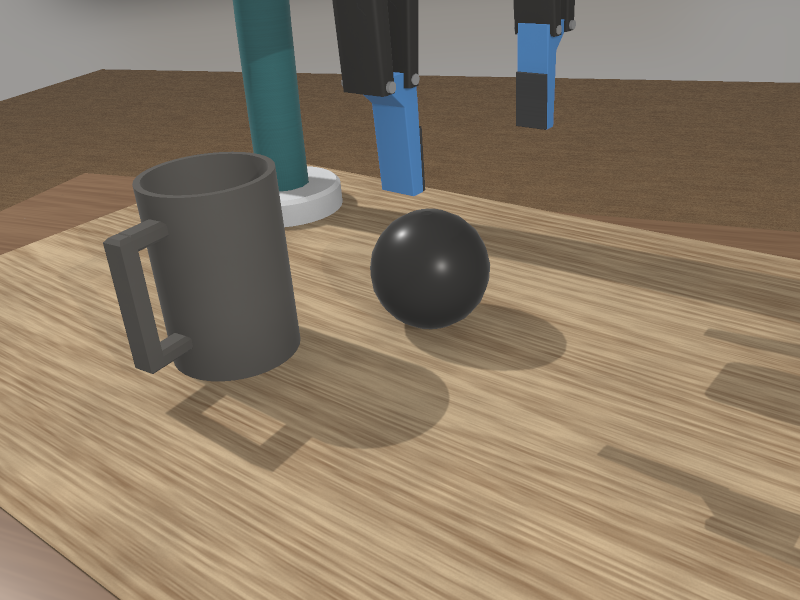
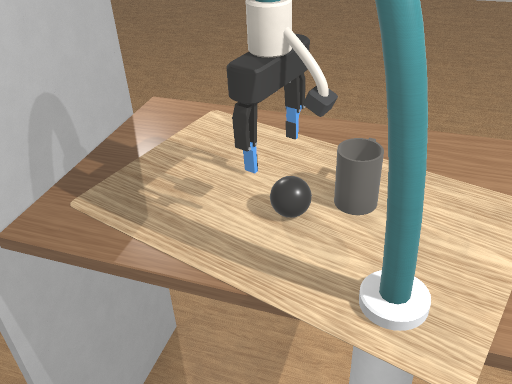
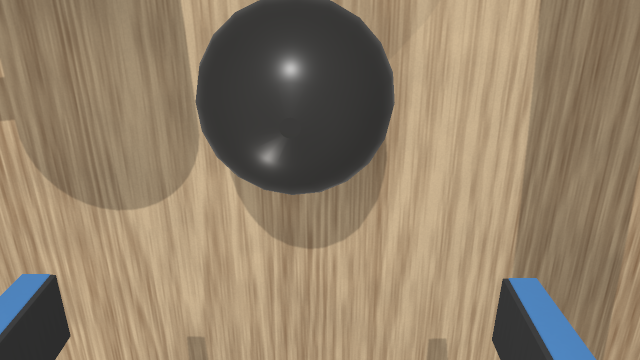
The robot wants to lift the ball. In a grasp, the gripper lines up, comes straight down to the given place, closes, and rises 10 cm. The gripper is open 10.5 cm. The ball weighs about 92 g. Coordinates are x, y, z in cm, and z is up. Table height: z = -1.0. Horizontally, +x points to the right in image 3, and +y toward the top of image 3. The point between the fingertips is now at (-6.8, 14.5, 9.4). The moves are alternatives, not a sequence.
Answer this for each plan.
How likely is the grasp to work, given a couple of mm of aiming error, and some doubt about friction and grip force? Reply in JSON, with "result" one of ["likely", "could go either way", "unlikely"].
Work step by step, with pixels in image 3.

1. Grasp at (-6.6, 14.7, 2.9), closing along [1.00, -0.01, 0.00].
Open fingertips: (152, 186) and (449, 188)
Their height above the table: 3.9 cm
Way in: clear.
The fingers overlap it by 1.8 cm from their tips.
They meet a corner or a slope.
That's too steep for friction to hold.
Answer: {"result": "unlikely"}

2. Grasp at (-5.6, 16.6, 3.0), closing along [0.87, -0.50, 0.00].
Open fingertips: (185, 61) and (455, 207)
Their height above the table: 4.0 cm
Way in: clear.
The fingers overlap it by 2.6 cm from their tips.
Width at the pads: 6.4 cm
Once gripped, the pads press on it about 10° from head-on.
Weight: about 92 g
Center of mass: (295, 97), 0.5 cm horizontally from the middle of where it's gripped
The pads can hold that.
Answer: {"result": "likely"}
